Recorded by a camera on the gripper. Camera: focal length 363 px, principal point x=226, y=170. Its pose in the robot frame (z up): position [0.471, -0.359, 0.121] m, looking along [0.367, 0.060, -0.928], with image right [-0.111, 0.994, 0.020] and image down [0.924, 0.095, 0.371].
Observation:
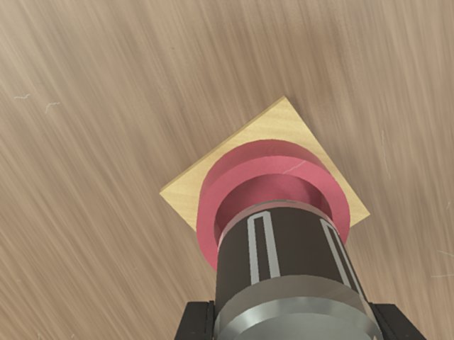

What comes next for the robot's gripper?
Swing the grasped object's rear end 3° to the right and 4° nearer to the camera, pivoting on its leading end. Move the grasped object 1.3 mm nearer to the camera. Then guide it straight in.
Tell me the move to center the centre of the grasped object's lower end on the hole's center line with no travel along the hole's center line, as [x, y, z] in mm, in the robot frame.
[-1.2, -0.5, 0.0]
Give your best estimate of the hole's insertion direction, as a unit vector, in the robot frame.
[0.00, 0.00, -1.00]
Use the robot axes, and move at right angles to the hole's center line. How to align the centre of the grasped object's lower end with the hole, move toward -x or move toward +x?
-x
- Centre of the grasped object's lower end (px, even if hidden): x=278, y=246
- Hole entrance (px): x=273, y=228
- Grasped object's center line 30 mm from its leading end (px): x=292, y=331
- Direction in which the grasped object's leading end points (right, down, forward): [0.02, -0.45, 0.89]
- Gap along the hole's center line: 8.4 mm
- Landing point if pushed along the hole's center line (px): x=274, y=231
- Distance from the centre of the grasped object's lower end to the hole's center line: 1.3 mm
